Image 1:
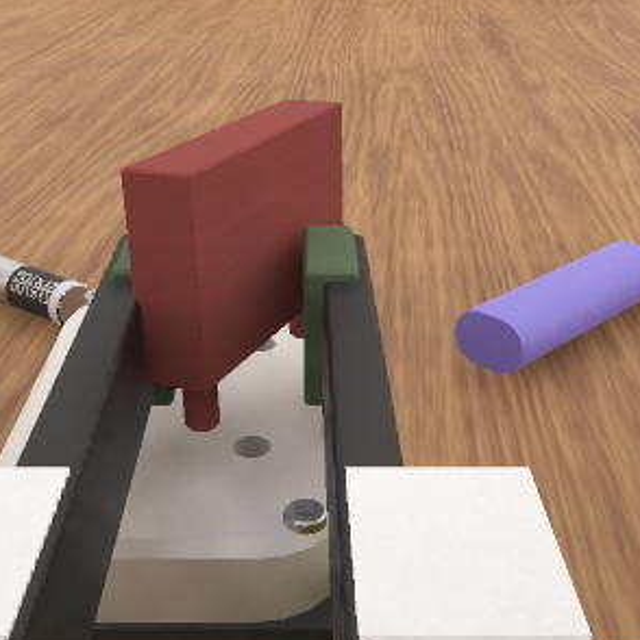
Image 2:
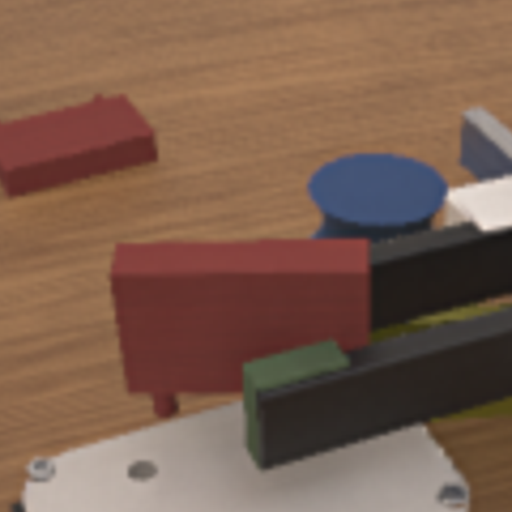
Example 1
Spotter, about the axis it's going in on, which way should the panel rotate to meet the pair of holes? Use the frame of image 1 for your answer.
Counterclockwise
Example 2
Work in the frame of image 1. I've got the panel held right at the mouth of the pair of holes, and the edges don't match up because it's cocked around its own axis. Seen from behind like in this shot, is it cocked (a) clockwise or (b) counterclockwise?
a
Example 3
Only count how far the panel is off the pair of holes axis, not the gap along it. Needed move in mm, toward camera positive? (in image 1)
-7 mm
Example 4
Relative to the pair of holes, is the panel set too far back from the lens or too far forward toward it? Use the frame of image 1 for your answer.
Too far forward toward the lens, 7 mm.
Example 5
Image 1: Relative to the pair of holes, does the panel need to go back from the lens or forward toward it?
Back from the lens, 7 mm.
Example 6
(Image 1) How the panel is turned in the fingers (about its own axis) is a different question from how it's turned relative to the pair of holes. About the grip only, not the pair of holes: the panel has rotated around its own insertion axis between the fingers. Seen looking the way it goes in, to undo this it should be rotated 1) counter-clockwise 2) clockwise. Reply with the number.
1
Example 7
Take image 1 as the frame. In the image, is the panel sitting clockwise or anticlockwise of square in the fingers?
clockwise
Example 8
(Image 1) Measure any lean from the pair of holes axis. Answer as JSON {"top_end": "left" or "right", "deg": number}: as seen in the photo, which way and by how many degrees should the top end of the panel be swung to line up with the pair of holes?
{"top_end": "right", "deg": 2}
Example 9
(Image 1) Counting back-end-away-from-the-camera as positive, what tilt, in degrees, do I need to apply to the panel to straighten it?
-2 degrees
